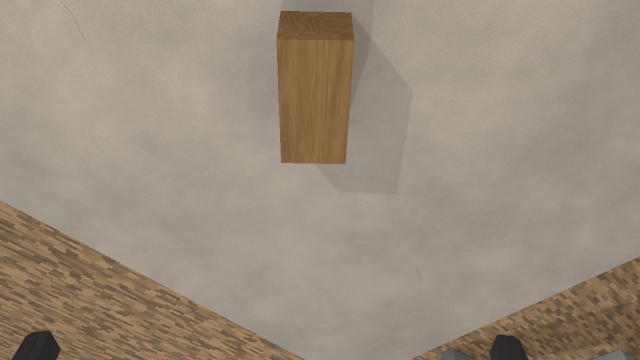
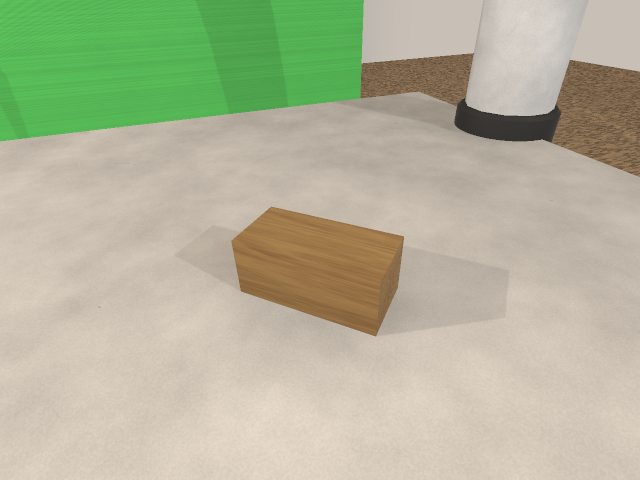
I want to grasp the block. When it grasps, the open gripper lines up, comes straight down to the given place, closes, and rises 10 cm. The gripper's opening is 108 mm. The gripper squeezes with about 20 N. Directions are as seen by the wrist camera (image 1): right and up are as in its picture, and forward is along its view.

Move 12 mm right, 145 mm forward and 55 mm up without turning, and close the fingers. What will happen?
The fingers miss it, and close on air.

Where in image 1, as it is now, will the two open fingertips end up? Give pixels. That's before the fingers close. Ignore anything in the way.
(221, 149) and (422, 152)
